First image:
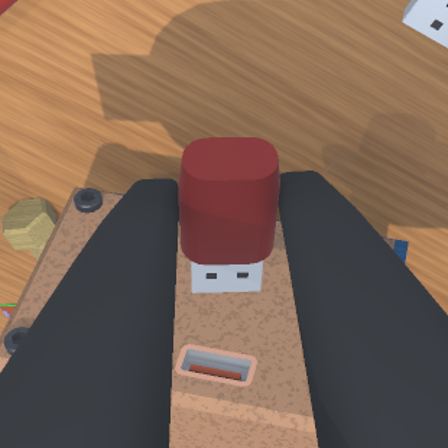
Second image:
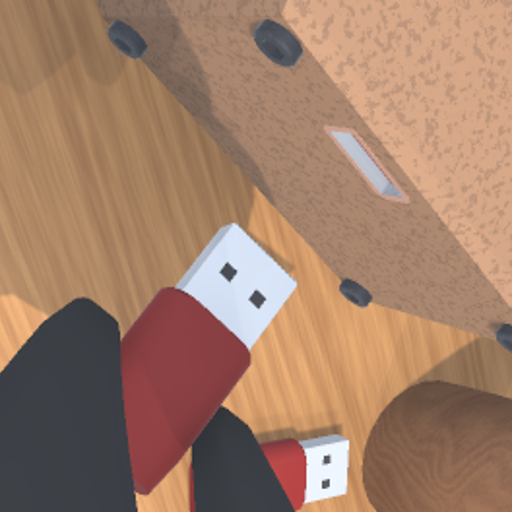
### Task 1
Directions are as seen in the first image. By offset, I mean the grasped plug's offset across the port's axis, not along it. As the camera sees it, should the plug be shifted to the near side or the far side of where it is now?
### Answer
the near side
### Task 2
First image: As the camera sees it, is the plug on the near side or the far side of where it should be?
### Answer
the far side
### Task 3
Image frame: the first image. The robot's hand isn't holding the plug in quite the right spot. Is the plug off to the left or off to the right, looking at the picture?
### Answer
It's off to the right.
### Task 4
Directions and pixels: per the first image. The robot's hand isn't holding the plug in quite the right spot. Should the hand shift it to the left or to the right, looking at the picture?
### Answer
It should shift it to the left.
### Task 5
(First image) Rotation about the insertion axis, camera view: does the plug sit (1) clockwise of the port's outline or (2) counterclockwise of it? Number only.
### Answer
2
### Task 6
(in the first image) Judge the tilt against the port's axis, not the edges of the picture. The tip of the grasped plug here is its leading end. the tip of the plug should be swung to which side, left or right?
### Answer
right
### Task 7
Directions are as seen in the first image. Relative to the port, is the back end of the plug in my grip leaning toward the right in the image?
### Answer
Yes
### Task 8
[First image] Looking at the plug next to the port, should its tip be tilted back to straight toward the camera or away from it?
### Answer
Its tip should be tilted back toward the camera.
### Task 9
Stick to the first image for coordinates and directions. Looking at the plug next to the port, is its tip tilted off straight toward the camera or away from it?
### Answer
Its tip is tilted off away from the camera.
